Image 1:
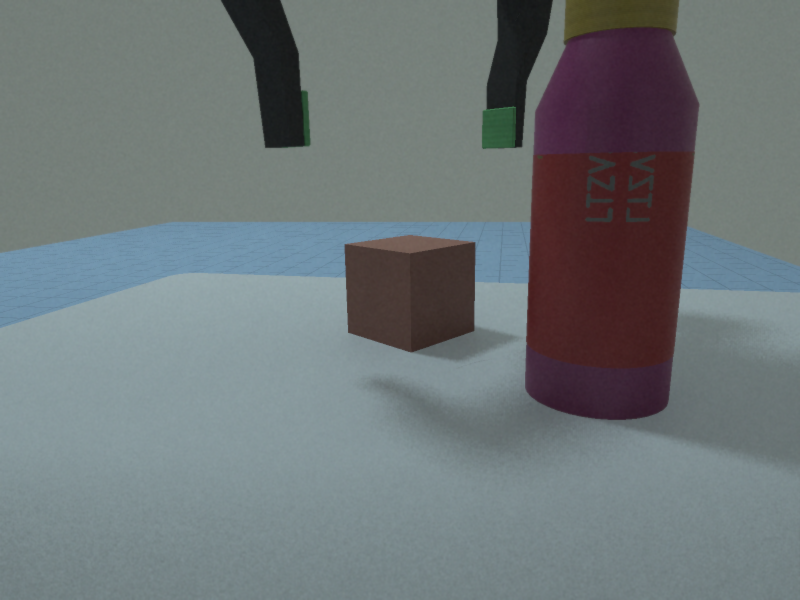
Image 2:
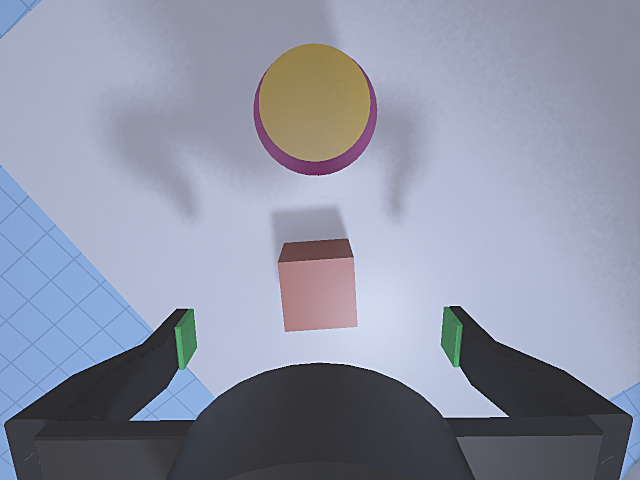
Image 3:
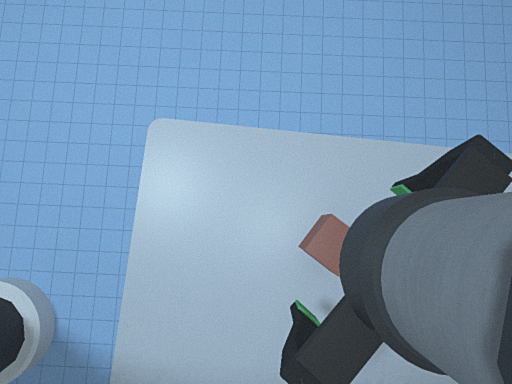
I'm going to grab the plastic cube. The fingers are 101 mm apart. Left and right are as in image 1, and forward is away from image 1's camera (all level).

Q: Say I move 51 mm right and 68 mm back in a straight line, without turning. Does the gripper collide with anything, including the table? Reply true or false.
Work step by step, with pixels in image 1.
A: Path of the gripper's tip: (411, 147) to (604, 137)
Height above the table: 75 mm to 75 mm
Nothing is in the way.
Answer: false
